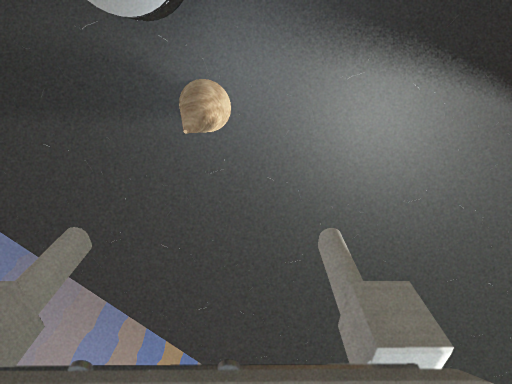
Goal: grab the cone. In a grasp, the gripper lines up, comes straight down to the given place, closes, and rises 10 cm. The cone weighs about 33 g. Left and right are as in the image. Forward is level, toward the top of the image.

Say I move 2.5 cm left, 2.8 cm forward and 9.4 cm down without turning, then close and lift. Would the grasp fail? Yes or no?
No

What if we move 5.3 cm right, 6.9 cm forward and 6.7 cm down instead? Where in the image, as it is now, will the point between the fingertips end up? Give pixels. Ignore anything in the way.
(303, 70)

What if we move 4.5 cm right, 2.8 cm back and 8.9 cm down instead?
(279, 195)

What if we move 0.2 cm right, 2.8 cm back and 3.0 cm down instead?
(220, 241)

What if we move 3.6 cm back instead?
(212, 288)

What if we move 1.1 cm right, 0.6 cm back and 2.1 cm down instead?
(232, 221)

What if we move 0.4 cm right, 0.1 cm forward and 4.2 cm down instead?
(221, 193)

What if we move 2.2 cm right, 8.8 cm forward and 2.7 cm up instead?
(246, 7)
